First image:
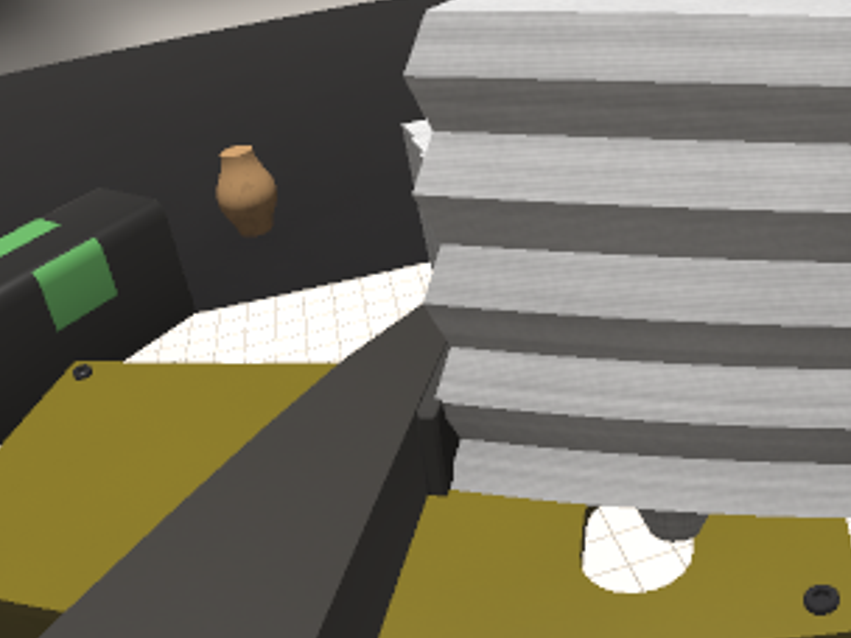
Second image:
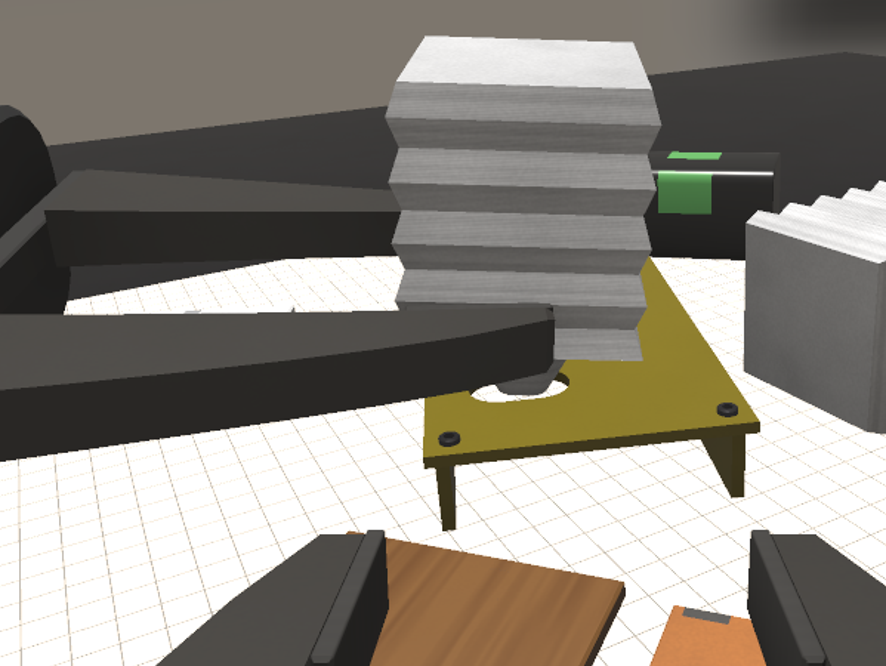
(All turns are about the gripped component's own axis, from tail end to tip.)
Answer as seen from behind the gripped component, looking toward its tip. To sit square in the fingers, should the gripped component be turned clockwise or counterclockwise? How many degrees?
Counterclockwise, 6°
